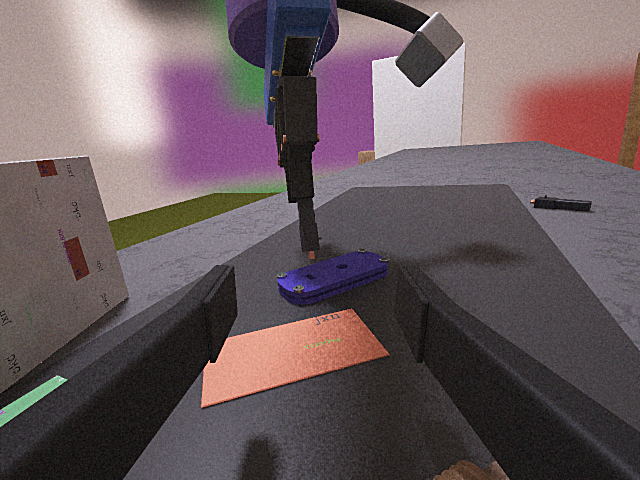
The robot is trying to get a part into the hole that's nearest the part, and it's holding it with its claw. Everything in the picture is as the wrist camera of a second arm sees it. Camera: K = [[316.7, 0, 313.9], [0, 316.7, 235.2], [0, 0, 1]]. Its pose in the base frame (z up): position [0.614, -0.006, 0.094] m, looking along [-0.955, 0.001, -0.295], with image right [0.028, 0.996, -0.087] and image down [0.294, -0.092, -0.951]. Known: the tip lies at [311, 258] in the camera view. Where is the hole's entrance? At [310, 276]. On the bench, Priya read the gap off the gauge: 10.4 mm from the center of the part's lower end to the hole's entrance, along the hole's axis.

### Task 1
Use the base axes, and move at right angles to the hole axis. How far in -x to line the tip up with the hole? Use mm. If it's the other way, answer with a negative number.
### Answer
-5.1
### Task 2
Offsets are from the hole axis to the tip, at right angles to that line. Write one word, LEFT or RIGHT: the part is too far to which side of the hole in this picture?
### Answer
RIGHT
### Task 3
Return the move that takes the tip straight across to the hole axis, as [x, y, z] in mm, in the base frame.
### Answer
[5.1, -1.9, 0.0]
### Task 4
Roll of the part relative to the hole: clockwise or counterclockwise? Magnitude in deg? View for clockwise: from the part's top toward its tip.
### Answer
Unclear from this view: somewhere between 26.0° clockwise and 9.0° counterclockwise. A closer look or another angle would help.
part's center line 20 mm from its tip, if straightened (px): [308, 229]
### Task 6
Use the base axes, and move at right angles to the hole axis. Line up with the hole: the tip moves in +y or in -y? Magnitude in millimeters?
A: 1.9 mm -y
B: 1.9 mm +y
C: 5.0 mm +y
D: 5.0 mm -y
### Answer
A
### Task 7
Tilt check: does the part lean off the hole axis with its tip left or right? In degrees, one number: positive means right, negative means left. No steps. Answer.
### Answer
1.0
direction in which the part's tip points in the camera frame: [0.12, 0.99, -0.05]
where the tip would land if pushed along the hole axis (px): [312, 273]
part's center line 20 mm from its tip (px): [308, 228]
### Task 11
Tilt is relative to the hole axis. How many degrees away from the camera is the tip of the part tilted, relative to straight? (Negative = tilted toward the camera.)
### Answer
-20.0°
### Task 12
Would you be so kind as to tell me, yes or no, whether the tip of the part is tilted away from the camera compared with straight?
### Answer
No
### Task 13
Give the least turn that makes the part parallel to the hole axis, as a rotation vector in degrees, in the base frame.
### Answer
[-1, 20, 0]
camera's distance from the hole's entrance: 20.7 cm
